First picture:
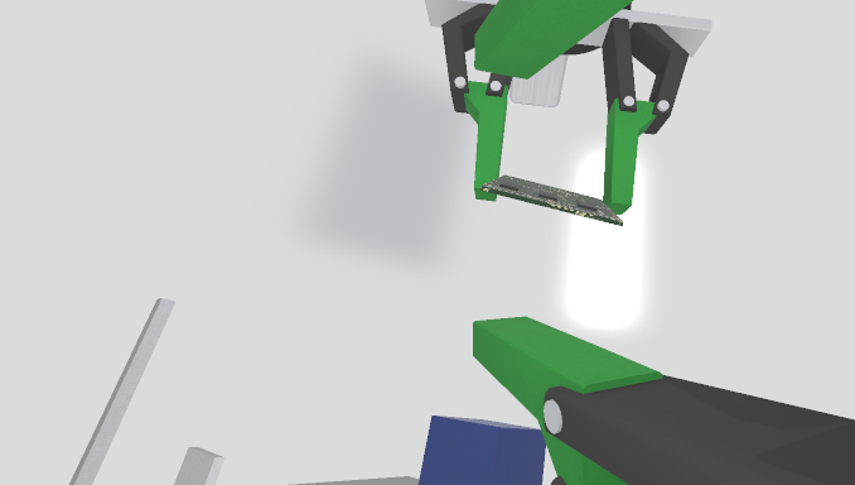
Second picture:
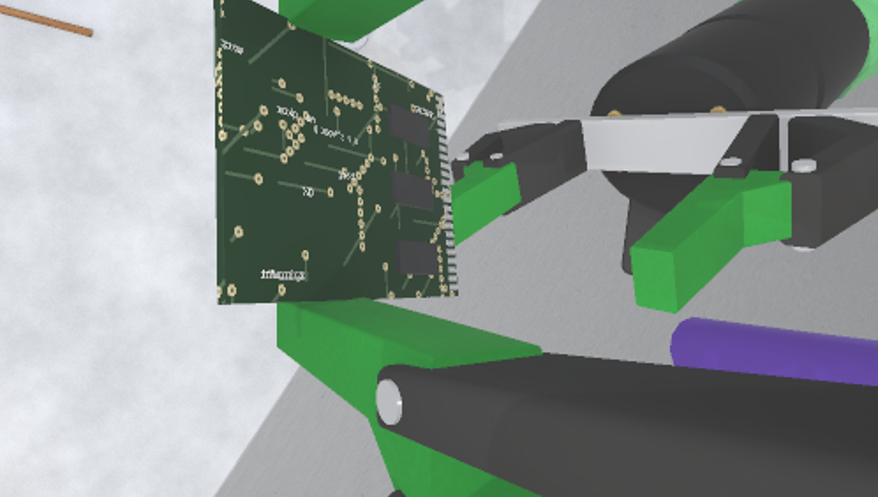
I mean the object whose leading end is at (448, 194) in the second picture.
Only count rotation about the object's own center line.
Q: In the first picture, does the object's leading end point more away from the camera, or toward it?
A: Toward

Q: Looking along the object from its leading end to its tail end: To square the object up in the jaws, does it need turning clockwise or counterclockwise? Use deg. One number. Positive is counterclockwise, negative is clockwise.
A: +8

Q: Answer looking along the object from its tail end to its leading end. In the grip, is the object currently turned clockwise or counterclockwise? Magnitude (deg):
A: Counterclockwise, 8 deg

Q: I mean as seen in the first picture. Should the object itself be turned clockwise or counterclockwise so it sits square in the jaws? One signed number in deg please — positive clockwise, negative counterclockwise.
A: -8
